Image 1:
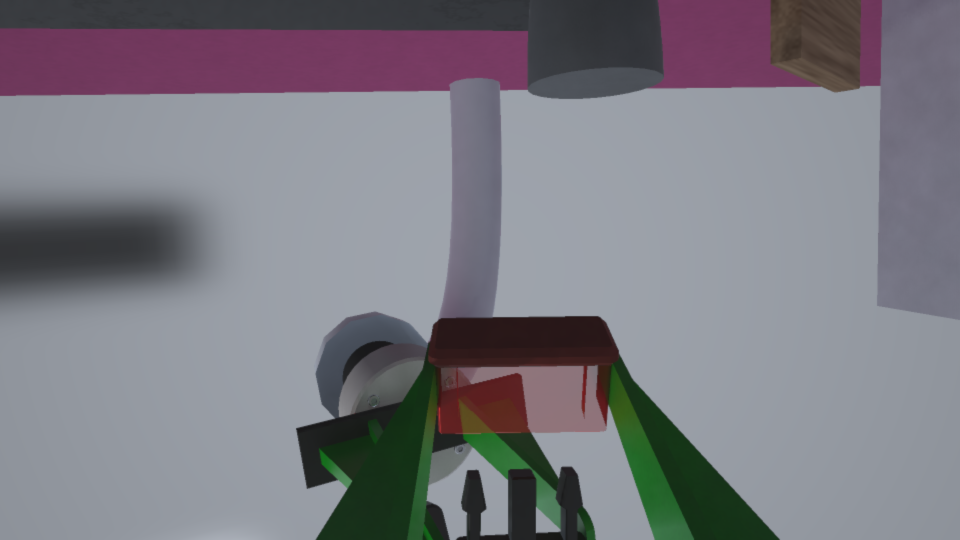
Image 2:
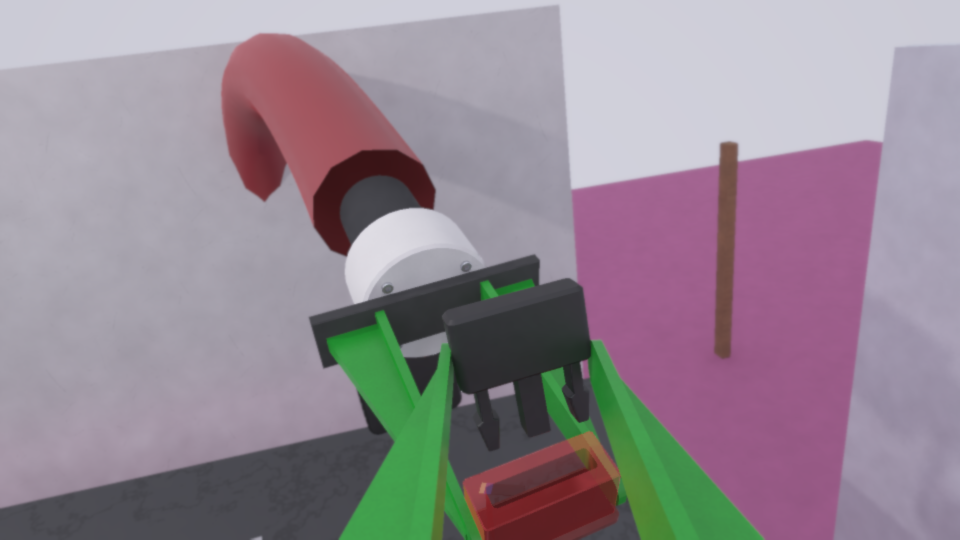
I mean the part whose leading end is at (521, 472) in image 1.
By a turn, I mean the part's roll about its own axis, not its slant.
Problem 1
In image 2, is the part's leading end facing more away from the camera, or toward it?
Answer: Away
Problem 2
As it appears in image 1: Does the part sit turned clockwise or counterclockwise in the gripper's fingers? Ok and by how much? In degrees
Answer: Clockwise, 14.4°
